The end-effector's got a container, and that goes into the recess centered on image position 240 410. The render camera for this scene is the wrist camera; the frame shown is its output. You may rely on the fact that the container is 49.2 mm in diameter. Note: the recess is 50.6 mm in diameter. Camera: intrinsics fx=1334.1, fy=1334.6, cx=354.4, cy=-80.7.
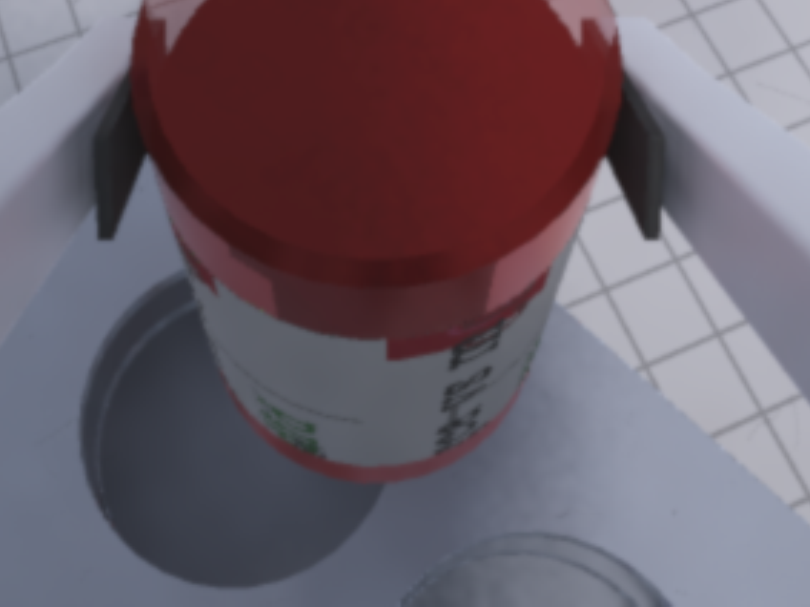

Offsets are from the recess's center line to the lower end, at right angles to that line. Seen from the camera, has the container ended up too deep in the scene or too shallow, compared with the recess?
Too deep

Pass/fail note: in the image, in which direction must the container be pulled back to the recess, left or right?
Left

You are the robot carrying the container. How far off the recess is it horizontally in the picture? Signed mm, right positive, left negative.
+22 mm
